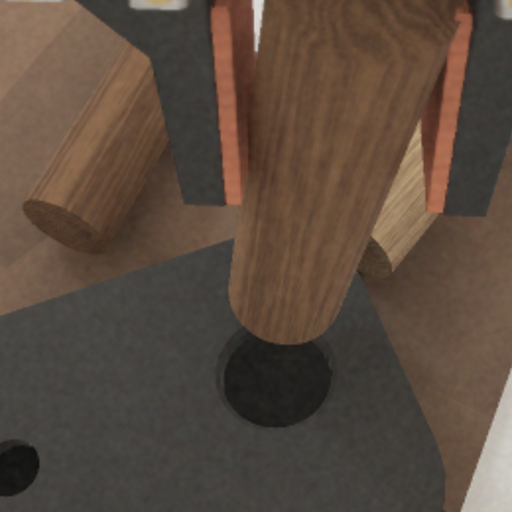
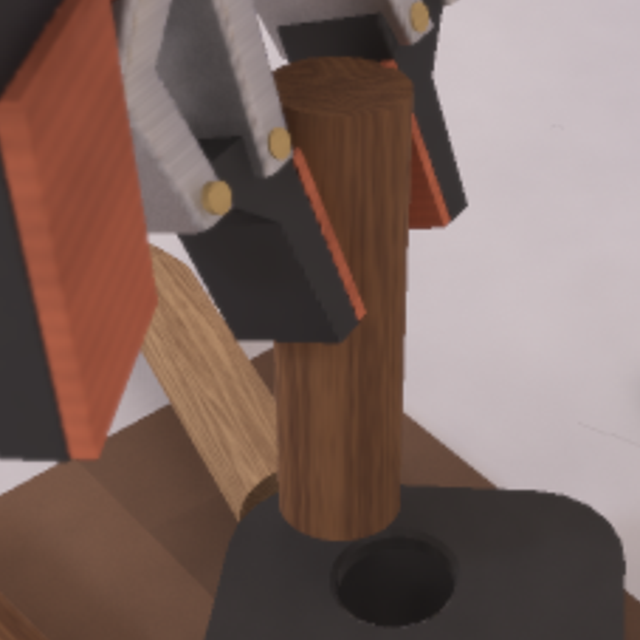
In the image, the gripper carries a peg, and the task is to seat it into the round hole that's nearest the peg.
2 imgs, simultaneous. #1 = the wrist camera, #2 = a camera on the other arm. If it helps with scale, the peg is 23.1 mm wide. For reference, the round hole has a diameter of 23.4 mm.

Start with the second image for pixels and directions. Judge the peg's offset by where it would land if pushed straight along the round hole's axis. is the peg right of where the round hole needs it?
no

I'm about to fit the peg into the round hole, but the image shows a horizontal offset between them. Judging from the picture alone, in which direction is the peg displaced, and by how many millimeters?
Left, 9 mm.

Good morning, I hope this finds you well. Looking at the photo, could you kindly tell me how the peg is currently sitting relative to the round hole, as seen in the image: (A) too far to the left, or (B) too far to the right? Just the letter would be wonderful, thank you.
A

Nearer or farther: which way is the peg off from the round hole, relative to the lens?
Farther

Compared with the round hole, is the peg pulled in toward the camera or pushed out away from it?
Pushed out

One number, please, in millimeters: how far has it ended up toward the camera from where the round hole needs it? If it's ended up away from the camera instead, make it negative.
-9 mm

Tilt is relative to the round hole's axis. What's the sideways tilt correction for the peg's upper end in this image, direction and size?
Left, 5°

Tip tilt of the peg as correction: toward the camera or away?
As correction, the tip should be tilted 7° away from the camera.

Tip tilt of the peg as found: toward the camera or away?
As found, the tip is tilted 7° toward the camera.

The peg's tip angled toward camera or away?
toward
